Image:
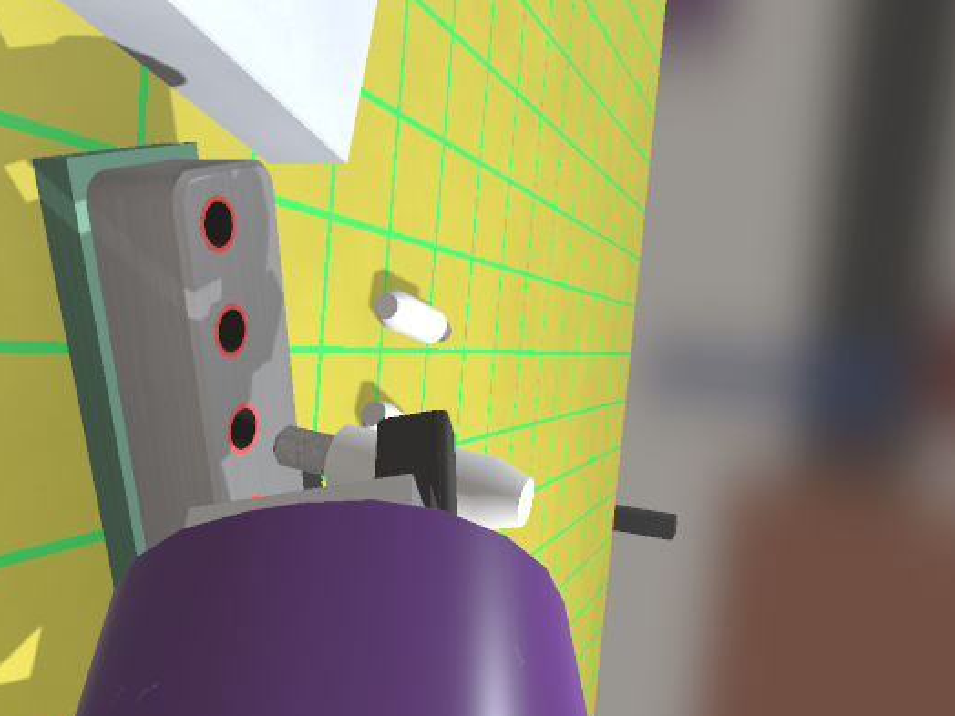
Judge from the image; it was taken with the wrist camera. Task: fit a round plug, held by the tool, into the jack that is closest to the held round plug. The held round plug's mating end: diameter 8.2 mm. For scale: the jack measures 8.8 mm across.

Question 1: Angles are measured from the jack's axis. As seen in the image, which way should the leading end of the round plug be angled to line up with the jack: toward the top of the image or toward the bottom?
bottom

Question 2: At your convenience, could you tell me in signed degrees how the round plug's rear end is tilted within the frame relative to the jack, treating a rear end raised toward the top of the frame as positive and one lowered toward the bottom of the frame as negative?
-4°

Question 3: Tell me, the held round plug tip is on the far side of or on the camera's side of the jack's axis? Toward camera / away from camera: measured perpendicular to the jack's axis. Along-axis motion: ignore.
camera's side

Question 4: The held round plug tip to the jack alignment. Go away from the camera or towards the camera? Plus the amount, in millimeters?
away, 1.9 mm
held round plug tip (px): (281,444)
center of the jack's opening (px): (243,428)
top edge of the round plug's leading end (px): (284,430)
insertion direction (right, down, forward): [-0.91, -0.11, 0.39]
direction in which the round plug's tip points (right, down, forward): [-0.91, -0.18, 0.37]
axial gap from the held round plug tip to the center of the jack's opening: 10.9 mm
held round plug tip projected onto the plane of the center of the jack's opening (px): (236,437)
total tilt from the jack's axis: 4 degrees
